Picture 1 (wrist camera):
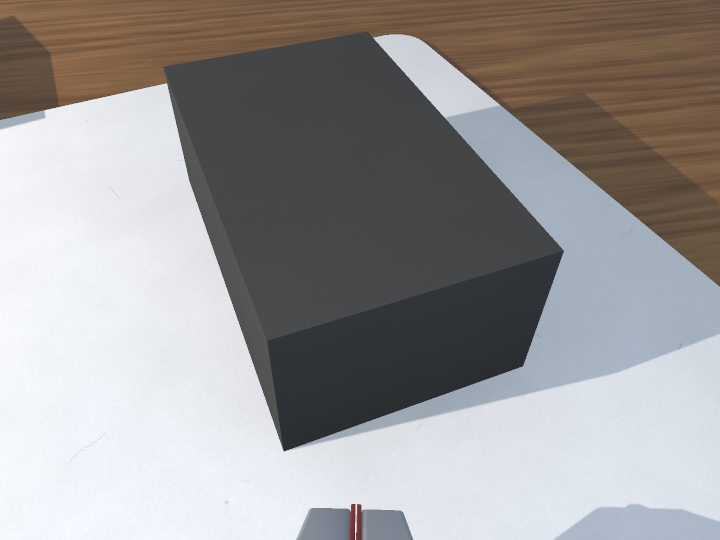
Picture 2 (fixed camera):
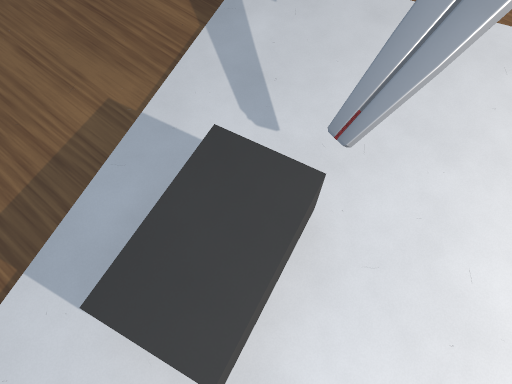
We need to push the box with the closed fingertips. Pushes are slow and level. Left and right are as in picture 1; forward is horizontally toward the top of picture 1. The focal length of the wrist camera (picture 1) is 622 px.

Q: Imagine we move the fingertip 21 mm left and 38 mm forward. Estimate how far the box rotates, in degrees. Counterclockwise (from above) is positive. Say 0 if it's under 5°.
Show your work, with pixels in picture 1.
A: The push goes from (355, 529) to (248, 336).
In picture 1, it goes mostly up.
The center of mass is at (332, 207). Projected to the push's height, it's at (332, 189).
The push's line passes left of the center of mass.
Pushing up, left of the center of mass, turns it clockwise.
Answer: -9

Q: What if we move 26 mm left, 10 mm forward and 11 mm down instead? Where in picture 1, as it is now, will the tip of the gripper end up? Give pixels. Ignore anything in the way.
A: (211, 497)

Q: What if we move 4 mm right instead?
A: (384, 530)

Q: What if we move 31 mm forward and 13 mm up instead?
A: (357, 321)

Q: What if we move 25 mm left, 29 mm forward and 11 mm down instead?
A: (231, 404)
